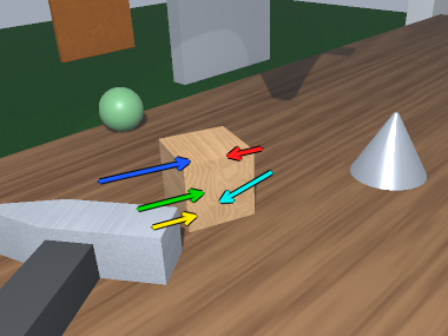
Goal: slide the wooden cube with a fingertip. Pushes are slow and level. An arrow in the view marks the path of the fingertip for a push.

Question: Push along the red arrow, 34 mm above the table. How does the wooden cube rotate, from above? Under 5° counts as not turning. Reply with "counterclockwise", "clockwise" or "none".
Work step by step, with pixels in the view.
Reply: The push goes from (260, 148) to (229, 155).
In the view, it goes mostly left.
The center of mass is at (206, 176). Projected to the push's height, it's at (205, 160).
The push's line passes through the center of mass.
Pushing left, through the center of mass, slides it with almost no turn.
Answer: none
